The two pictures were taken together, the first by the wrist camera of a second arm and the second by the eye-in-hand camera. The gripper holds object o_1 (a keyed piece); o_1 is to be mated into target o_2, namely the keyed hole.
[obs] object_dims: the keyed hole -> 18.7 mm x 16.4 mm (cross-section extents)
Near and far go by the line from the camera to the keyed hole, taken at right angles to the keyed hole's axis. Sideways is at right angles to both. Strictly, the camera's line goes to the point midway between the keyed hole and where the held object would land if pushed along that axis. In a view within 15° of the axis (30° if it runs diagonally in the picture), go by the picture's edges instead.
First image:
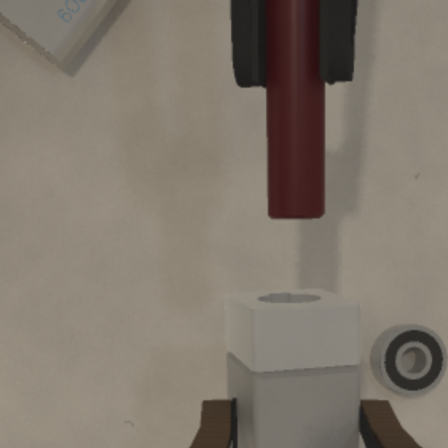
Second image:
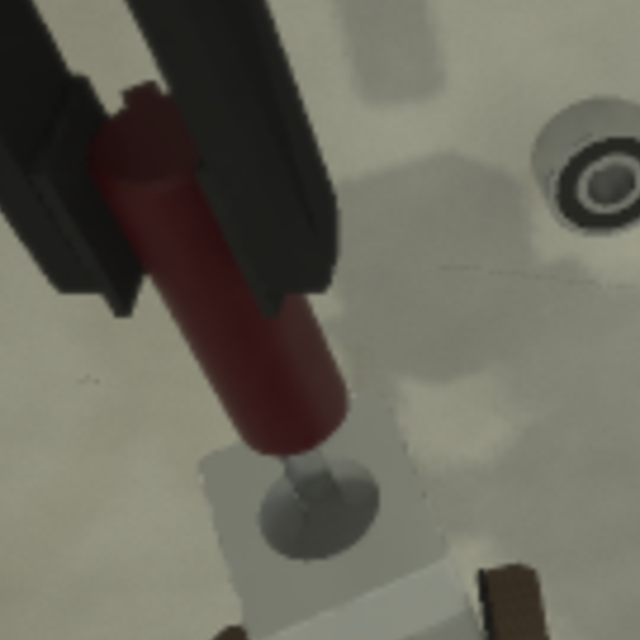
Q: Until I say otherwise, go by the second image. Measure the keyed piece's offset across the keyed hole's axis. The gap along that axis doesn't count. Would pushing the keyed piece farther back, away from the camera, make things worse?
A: Yes
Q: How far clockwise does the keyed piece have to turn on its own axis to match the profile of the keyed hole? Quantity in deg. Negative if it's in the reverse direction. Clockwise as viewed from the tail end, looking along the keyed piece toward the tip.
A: +1
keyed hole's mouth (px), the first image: [289, 298]
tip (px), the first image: [296, 218]
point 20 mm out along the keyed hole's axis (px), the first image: [288, 218]
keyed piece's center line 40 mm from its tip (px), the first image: [295, 47]
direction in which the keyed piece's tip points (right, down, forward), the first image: [0.03, 0.97, 0.25]
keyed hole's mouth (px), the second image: [319, 507]
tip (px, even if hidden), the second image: [294, 412]
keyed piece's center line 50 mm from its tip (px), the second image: [161, 145]
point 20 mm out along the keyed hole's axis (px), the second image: [279, 429]
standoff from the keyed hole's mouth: 20 mm
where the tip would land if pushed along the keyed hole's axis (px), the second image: [333, 490]
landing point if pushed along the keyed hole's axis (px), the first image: [296, 296]
